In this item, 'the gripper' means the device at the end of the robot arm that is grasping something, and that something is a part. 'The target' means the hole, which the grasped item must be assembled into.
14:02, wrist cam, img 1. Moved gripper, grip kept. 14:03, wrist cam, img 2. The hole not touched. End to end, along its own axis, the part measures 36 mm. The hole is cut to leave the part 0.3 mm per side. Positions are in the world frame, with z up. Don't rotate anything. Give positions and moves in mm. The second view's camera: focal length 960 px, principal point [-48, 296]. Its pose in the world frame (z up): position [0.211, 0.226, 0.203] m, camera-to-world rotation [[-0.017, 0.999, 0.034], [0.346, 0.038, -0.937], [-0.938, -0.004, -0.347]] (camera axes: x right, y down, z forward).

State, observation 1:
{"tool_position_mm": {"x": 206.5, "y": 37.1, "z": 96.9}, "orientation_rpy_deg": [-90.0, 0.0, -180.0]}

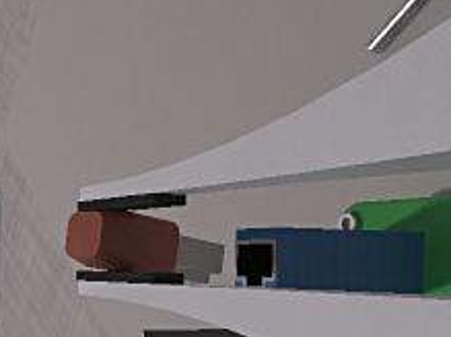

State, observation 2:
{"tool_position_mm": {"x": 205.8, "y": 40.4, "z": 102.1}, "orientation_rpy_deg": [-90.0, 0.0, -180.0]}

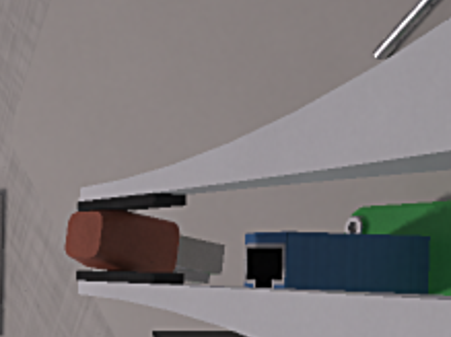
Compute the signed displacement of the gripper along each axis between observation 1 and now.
{"x": -0.7, "y": 3.3, "z": 5.2}
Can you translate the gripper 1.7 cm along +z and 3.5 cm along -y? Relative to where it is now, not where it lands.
{"x": 0.0, "y": -35.0, "z": 17.0}
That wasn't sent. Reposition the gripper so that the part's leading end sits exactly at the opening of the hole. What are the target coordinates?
{"x": 206.5, "y": 44.5, "z": 88.9}
